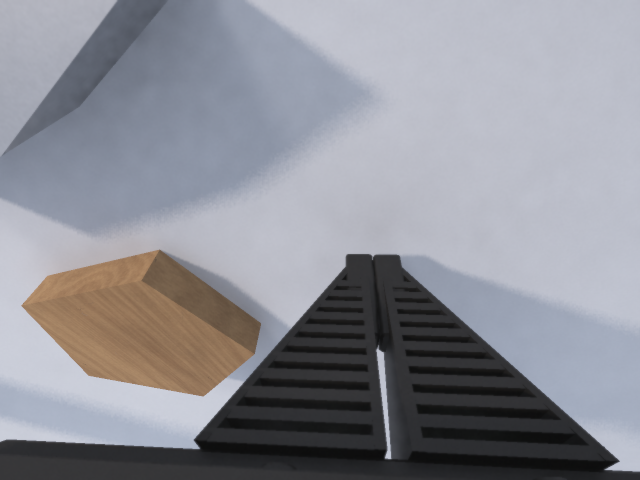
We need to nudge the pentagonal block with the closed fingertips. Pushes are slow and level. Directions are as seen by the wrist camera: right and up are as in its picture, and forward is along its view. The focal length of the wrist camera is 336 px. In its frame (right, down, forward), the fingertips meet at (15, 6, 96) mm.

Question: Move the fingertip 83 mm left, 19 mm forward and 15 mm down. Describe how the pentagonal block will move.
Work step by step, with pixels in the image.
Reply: The push goes from (371, 262) to (118, 302).
In the image, it goes mostly left.
The center of mass is at (153, 333).
The push's line passes above the center of mass.
Pushing left, above the center of mass, turns it counterclockwise.
Answer: It slides, and turns counterclockwise by about 35° (seen from above).
